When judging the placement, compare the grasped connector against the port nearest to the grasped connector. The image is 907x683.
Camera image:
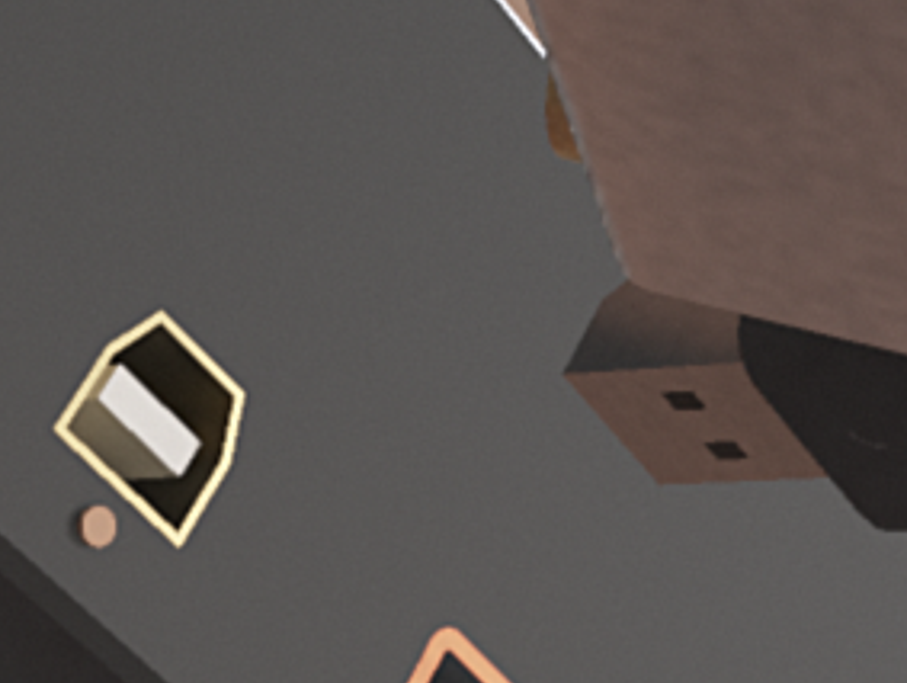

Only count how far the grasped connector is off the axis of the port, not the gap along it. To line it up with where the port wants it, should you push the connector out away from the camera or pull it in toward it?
Push out

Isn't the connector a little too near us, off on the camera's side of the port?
Yes

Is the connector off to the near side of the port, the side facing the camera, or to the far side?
near

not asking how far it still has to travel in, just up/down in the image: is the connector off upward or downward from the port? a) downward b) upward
b
